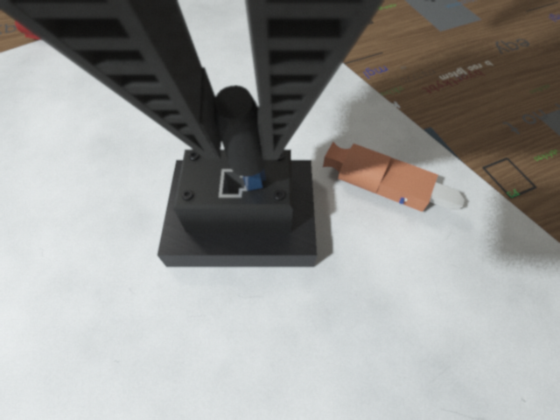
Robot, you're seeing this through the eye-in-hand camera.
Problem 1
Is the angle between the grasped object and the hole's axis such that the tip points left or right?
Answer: right
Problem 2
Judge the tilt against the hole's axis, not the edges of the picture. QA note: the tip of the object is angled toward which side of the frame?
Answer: Right
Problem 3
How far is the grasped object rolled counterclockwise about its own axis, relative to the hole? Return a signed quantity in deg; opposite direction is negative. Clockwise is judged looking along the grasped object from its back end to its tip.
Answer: 10.9
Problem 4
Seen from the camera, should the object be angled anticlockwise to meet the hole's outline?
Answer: No
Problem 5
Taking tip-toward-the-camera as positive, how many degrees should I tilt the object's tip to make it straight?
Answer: 5.3 degrees
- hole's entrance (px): (231, 183)
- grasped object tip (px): (252, 177)
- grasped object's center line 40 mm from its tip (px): (236, 114)
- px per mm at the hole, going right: 2.4
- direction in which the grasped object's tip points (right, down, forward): [0.05, 0.42, 0.91]
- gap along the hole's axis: 2 mm
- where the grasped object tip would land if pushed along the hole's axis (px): (252, 180)
